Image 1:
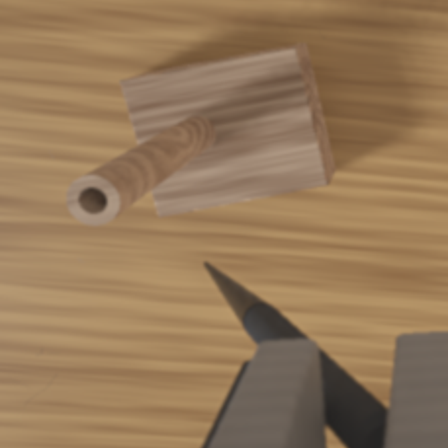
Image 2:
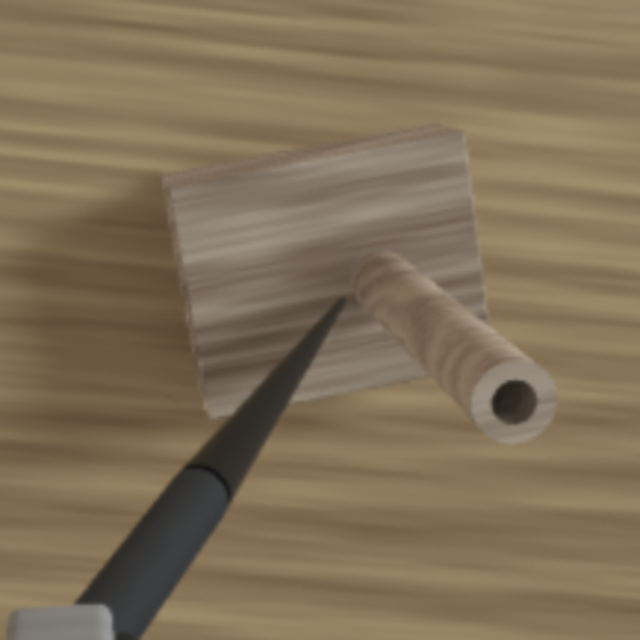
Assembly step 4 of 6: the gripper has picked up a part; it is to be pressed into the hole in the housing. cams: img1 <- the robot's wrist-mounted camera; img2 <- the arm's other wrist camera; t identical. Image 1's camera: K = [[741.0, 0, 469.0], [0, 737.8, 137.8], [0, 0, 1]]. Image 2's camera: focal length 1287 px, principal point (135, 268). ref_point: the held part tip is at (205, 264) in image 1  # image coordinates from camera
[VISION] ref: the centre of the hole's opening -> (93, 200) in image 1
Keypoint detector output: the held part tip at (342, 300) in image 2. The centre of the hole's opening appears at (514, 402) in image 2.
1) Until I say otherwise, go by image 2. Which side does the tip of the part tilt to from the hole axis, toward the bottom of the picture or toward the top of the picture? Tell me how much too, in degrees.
Up, 9°
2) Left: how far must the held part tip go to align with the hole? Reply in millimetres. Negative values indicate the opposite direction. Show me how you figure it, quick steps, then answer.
Tip at (342, 300), hole at (514, 402)
Gap along the axis ≈ 1.8 mm
Pushed straight in, it lands at (339, 297)
Its miss has a component of 180.0 px left
Scale that way ≈ 7.56 px/mm
Offset = 180.0 / 7.56 = 23.8 mm
Answer: -23.8
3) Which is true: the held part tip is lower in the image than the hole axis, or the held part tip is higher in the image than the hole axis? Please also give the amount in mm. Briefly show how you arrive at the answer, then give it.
Tip at (342, 300), hole at (514, 402)
Gap along the axis ≈ 1.8 mm
Pushed straight in, it lands at (339, 297)
Its miss has a component of 107.5 px toward the top of the picture
Scale that way ≈ 7.4 px/mm
Offset = 107.5 / 7.4 = 14.5 mm
Answer: Higher, 14.5 mm
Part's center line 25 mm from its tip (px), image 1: (228, 287)
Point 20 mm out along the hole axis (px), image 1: (46, 230)
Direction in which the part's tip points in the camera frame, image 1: [-0.49, -0.03, 0.87]
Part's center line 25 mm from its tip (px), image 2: (283, 380)
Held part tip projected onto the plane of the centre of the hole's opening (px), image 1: (208, 261)
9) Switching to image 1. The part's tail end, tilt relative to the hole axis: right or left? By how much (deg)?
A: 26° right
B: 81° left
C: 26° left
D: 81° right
A
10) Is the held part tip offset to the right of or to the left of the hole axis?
Right
